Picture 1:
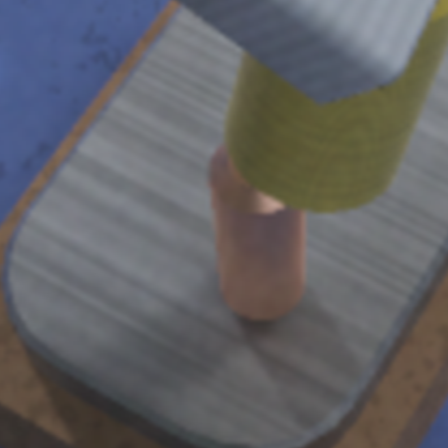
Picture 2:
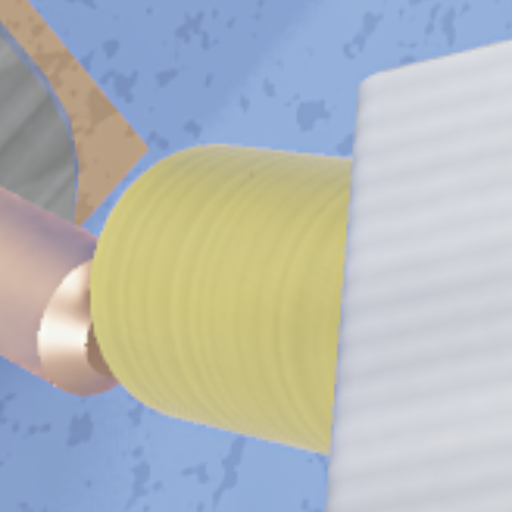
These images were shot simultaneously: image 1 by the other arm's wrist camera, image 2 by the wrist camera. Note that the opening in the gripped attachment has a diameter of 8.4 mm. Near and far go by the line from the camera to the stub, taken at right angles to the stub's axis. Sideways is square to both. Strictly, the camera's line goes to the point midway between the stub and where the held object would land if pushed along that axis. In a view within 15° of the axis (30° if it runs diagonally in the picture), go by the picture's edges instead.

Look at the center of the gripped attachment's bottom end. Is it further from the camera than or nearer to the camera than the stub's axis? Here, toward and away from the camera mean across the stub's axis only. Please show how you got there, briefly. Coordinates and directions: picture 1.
Picture 1: leading end at [311, 142], stub at [256, 161]
Picture 2: leading end at [209, 281], stub at [121, 334]
Let g be the gap along the axis, d the offset away from picture 1's camera, and s the offset to the right in picture 1
s ≈ 4.4 mm
In picture 1 it looks 1.3 mm out along the axis: 0.48 g + 0.88 d - 0.03 s = 1.3
In picture 2 it looks 2.5 mm out along the axis: 0.68 g - 0.7 d - 0.22 s = 2.5
Solving: g = 4.3 mm, d = -0.7 mm
Answer: Nearer
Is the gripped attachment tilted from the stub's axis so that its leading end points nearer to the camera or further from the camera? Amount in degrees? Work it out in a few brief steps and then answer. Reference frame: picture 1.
Leading end at [311, 142]
10 mm back along its center line: [339, 59]
If it were straight, that would be at [312, 75]
The difference has a component of 18.1 px further from the camera
At about 11.59 px/mm, that's 18.1 / 11.59 = 1.6 mm
Its tail end leans asin(1.6 / 10) = 9° that way, so its leading end points nearer to the camera
Answer: 9° nearer
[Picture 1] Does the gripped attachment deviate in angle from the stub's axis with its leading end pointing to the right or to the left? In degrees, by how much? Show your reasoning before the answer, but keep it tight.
Leading end at [311, 142]
10 mm back along its center line: [339, 59]
If it were straight, that would be at [312, 75]
The difference has a component of 27.9 px to the right
At about 13.74 px/mm, that's 27.9 / 13.74 = 2.0 mm
Its tail end leans asin(2.0 / 10) = 12° that way, so its leading end points to the left
Answer: 12° left
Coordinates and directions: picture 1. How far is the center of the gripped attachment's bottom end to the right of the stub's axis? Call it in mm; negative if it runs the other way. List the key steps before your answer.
Leading end at [311, 142], stub at [256, 161]
Gap along the axis ≈ 4.3 mm
Pushed straight on, it lands at [311, 168]
Its miss has a component of 55.1 px to the right
Scale that way ≈ 12.56 px/mm
Offset = 55.1 / 12.56 = 4.4 mm
Answer: 4.4
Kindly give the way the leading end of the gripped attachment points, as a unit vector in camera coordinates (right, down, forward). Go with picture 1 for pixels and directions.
[-0.21, 0.63, 0.75]
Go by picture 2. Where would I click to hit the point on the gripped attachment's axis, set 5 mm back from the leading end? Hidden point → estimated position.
[264, 291]
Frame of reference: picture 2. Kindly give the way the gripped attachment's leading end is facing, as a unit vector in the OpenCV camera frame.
[-0.67, -0.03, 0.74]
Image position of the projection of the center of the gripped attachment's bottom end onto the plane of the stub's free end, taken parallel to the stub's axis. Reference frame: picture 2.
[157, 255]
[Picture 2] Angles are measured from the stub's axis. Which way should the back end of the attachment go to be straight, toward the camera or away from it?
Away from the camera, by 12°.
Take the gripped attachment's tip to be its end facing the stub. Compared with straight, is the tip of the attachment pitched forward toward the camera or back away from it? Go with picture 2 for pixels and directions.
The tip is pitched back away from the camera.
